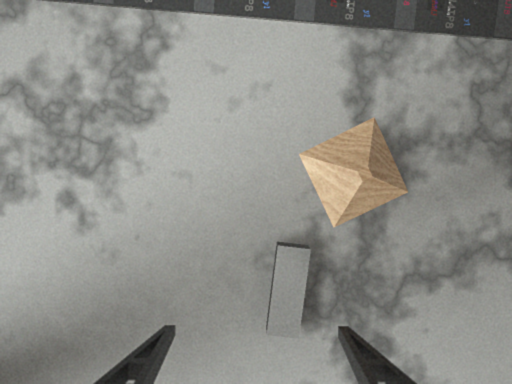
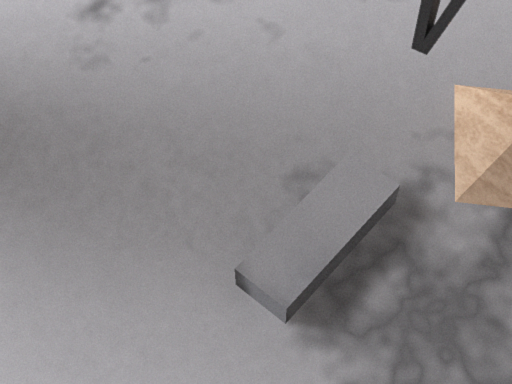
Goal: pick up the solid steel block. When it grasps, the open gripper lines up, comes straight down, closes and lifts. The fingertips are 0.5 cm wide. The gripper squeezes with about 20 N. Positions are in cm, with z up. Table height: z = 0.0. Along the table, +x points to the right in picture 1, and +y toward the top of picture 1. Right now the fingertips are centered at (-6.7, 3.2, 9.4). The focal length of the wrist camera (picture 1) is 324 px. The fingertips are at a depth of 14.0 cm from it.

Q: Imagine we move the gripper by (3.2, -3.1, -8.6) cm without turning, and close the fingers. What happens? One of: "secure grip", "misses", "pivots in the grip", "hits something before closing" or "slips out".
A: secure grip

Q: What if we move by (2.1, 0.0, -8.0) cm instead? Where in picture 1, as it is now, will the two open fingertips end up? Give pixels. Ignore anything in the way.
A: (236, 270) and (339, 270)

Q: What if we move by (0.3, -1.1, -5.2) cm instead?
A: (202, 304) and (320, 304)

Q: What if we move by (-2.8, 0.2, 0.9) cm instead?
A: (98, 337) and (273, 338)

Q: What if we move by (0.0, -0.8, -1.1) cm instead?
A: (181, 334) and (331, 335)

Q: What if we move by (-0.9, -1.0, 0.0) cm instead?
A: (155, 352) and (317, 353)

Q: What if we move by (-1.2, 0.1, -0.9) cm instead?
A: (155, 318) and (307, 319)

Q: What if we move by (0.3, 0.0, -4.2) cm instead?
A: (199, 292) and (324, 293)

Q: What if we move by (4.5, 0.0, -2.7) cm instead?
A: (276, 304) and (413, 304)
